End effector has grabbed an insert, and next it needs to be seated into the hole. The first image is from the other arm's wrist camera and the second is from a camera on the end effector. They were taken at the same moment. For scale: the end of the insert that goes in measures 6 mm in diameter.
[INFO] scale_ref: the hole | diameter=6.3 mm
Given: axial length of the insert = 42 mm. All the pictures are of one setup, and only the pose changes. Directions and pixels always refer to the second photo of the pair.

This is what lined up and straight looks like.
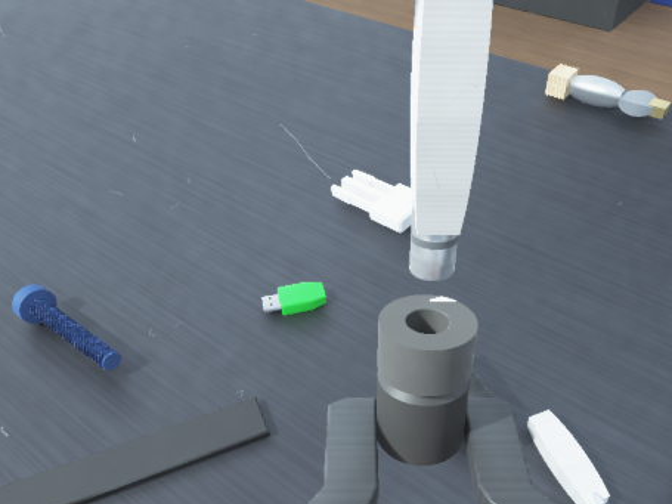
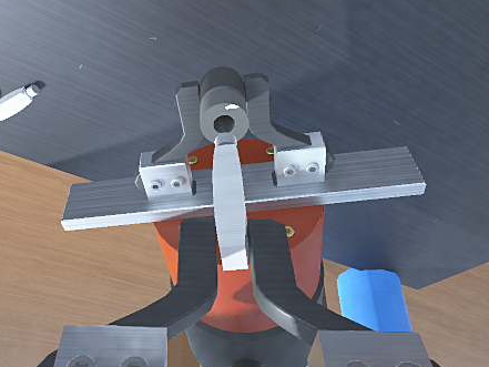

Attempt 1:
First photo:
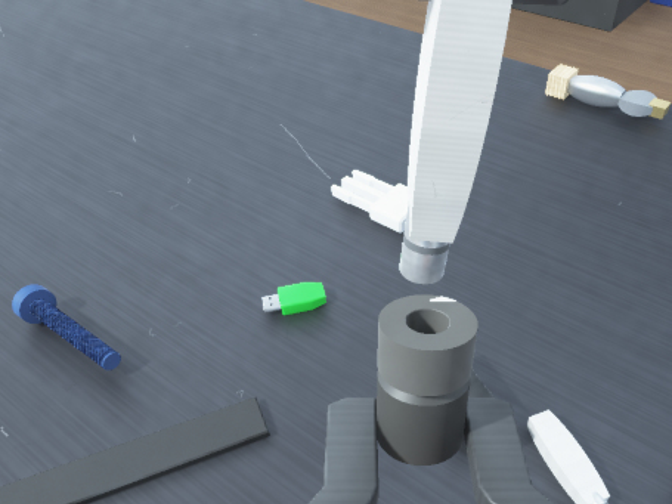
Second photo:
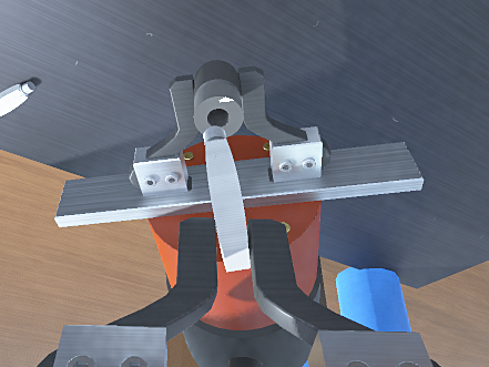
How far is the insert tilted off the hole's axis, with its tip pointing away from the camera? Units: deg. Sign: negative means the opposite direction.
-5
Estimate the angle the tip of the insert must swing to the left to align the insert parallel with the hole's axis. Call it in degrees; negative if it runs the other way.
-5
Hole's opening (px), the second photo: (218, 118)

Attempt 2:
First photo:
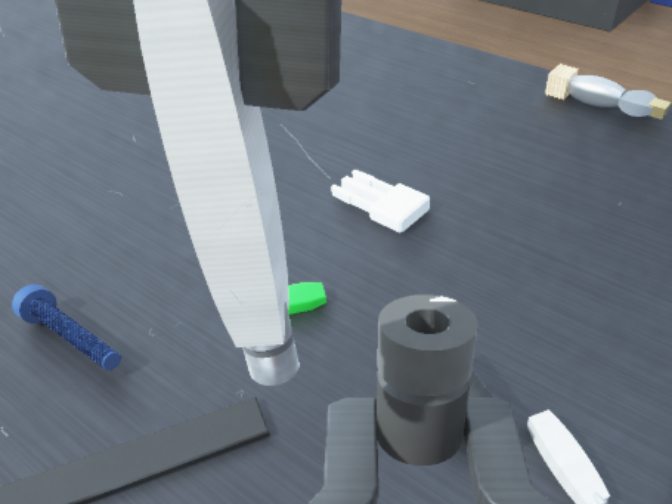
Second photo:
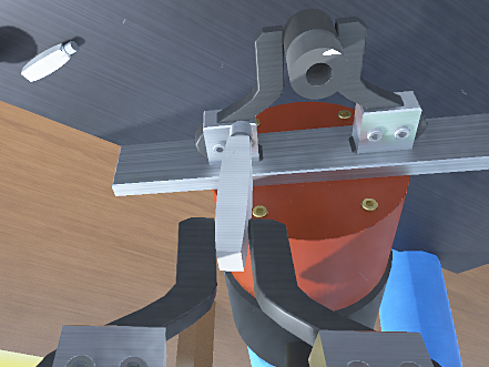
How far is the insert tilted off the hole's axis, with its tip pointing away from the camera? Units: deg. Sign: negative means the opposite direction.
-4
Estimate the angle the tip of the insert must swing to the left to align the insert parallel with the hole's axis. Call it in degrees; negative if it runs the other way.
5
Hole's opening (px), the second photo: (318, 74)

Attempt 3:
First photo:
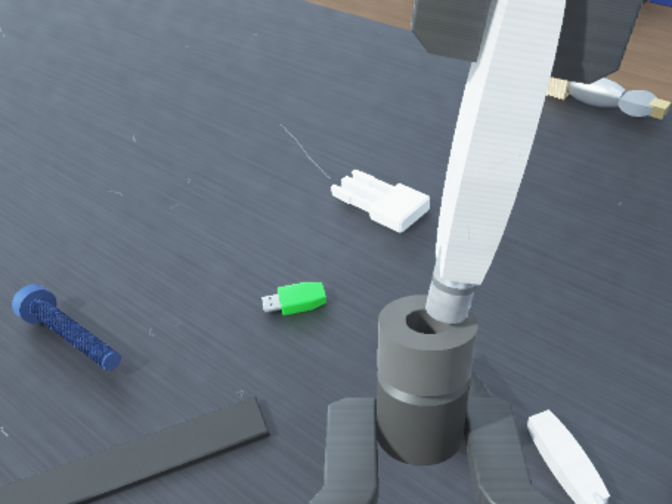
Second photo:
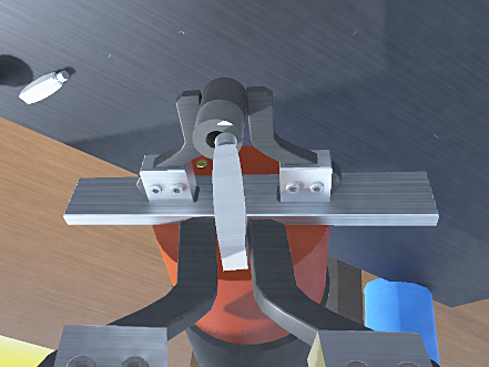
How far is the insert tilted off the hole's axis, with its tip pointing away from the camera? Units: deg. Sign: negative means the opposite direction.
3
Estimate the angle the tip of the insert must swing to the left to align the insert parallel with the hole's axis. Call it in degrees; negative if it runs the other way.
-8
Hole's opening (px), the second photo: (217, 140)
